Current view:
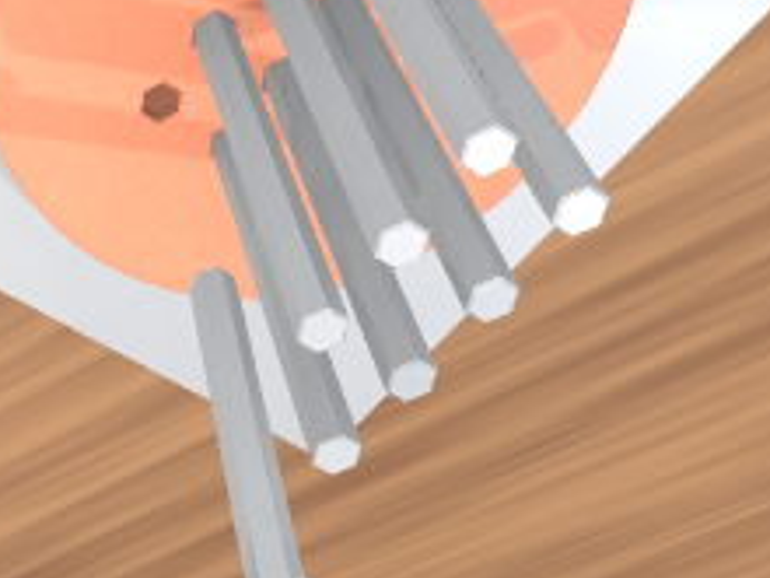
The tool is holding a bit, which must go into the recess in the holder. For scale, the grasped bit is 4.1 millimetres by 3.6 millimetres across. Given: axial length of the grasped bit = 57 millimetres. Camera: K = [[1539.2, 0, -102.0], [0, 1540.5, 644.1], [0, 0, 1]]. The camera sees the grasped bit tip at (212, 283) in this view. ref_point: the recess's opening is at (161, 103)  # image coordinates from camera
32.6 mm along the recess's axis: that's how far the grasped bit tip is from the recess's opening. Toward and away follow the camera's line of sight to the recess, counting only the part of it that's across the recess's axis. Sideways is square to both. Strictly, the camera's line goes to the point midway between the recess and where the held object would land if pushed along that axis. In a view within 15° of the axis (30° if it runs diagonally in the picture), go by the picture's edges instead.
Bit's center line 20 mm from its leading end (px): (243, 433)
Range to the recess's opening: 17.0 cm
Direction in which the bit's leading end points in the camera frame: [0.01, -0.75, 0.66]
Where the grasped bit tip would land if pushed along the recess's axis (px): (162, 111)

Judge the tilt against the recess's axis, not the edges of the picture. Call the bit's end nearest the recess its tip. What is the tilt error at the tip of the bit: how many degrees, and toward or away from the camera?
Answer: 3° toward the camera

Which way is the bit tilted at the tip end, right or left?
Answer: Right

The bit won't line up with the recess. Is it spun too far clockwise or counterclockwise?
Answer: It's spun 12° too far clockwise.

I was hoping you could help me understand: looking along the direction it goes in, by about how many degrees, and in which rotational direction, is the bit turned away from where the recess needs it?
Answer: 12° clockwise

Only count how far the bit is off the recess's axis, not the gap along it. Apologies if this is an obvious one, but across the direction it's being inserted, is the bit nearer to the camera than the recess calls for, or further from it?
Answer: further

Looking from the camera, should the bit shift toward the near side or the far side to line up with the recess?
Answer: Near side
